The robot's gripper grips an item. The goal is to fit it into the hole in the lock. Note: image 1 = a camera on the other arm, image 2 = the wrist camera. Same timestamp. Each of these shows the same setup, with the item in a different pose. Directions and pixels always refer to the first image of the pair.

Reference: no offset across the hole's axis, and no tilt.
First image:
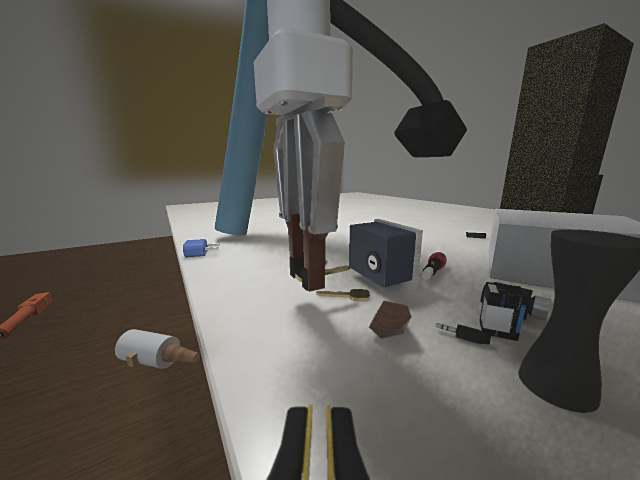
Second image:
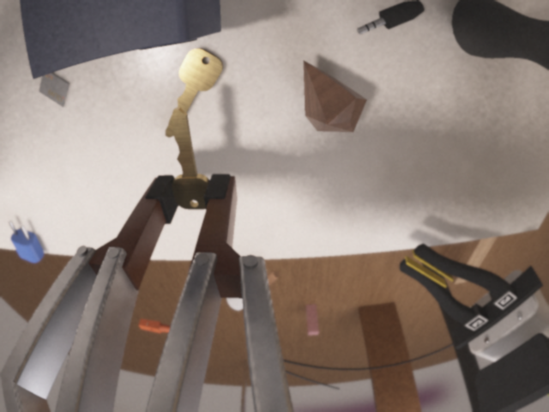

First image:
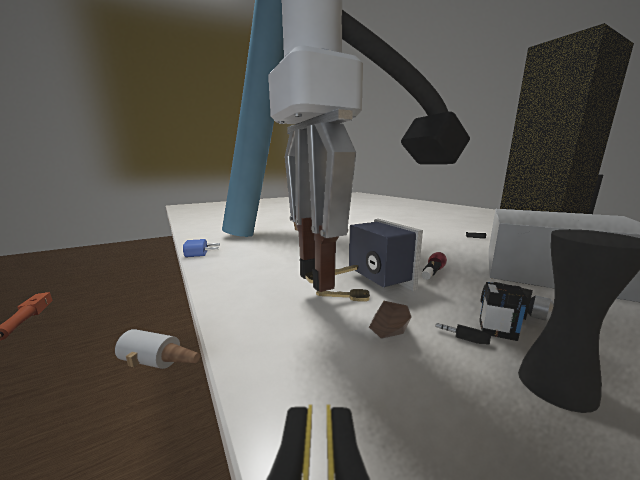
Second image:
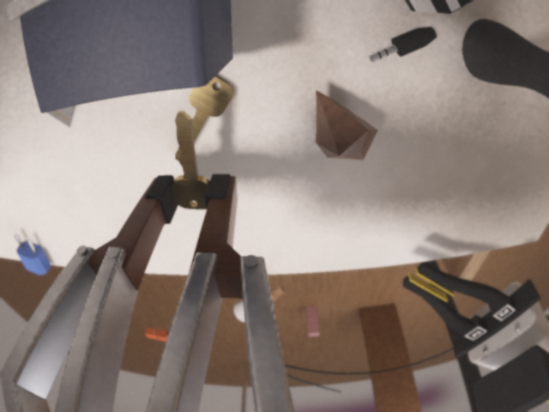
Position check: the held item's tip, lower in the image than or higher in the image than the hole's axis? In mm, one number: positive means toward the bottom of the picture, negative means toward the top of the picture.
0.8
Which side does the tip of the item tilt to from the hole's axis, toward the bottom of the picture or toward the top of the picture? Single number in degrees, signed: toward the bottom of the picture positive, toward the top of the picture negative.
-2
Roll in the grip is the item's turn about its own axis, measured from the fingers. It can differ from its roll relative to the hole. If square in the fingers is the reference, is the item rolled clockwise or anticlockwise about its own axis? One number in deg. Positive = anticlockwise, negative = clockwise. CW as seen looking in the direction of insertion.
0
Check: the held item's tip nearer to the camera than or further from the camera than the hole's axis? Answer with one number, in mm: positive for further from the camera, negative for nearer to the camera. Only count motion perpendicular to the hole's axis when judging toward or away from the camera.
3.2
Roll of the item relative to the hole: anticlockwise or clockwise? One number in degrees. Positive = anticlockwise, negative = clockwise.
0
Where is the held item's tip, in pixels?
(357, 266)
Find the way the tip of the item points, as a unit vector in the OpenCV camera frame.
[0.92, -0.19, 0.36]

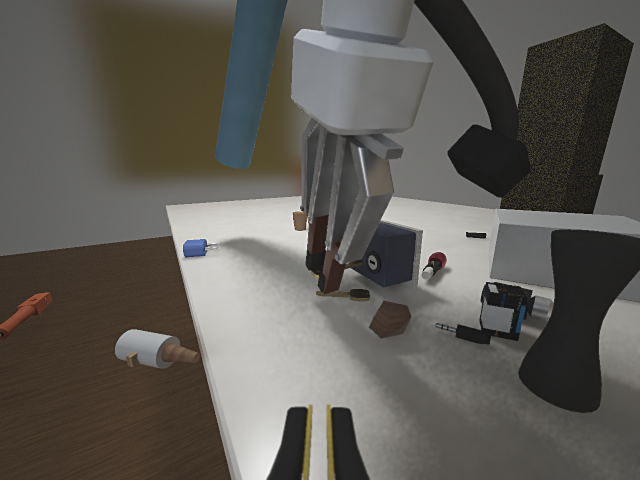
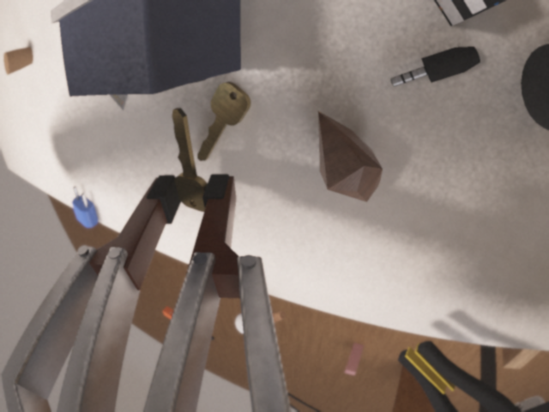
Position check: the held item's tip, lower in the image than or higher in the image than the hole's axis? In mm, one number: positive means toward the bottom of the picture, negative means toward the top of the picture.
-2.7
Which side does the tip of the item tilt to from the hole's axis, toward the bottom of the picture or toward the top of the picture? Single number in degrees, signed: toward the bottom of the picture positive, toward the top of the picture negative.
-3
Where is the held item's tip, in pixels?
(362, 261)
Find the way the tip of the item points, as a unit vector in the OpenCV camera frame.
[0.89, -0.20, 0.40]

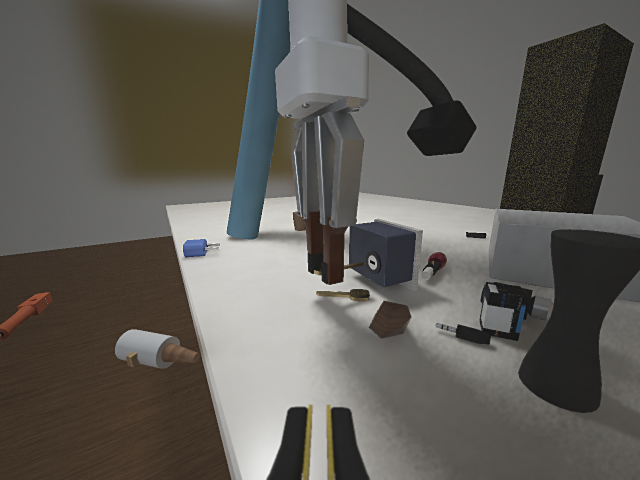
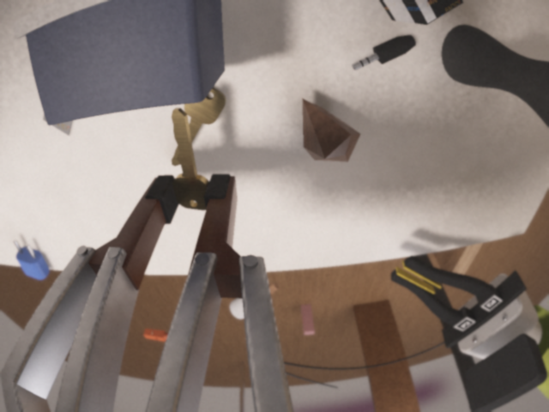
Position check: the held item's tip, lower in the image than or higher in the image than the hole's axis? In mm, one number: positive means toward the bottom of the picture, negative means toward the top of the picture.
-0.9
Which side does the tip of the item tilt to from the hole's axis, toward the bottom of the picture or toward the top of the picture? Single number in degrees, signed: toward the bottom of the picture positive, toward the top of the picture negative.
0
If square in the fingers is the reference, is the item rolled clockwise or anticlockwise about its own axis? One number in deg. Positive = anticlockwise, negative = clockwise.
9
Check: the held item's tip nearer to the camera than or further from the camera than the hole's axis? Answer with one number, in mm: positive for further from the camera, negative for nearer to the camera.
0.8
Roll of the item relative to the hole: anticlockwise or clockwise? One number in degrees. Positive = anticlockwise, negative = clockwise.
12
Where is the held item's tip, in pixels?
(364, 263)
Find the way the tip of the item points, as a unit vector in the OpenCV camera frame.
[0.89, -0.14, 0.43]

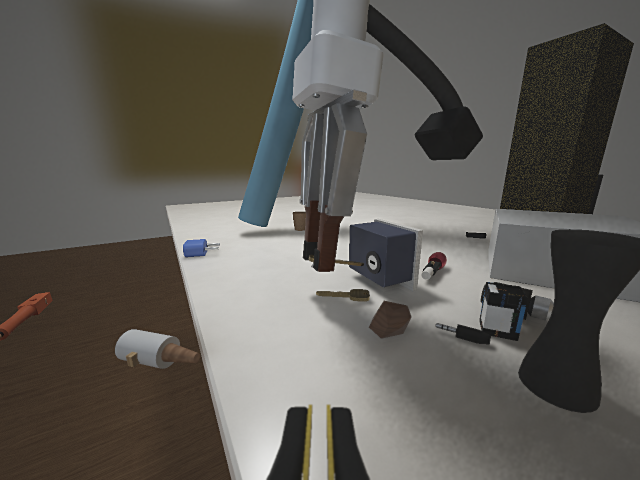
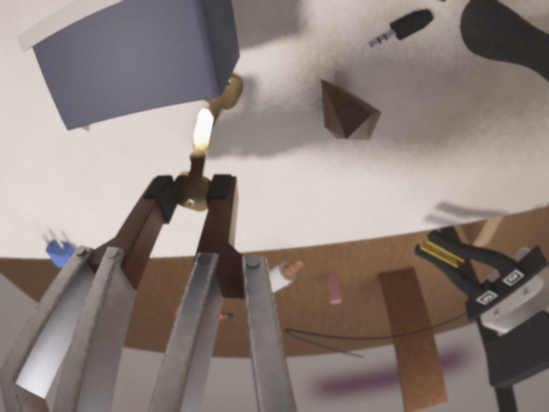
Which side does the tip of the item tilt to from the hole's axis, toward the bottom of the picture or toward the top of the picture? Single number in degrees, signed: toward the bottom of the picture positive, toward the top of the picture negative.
18
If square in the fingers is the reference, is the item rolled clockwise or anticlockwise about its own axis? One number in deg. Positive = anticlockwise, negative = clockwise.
5
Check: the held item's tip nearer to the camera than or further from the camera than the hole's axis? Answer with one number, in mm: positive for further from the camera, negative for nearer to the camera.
-3.1
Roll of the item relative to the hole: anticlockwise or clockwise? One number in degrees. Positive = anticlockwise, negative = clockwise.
6
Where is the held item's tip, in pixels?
(363, 264)
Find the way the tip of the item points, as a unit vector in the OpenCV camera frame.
[0.98, 0.12, 0.13]
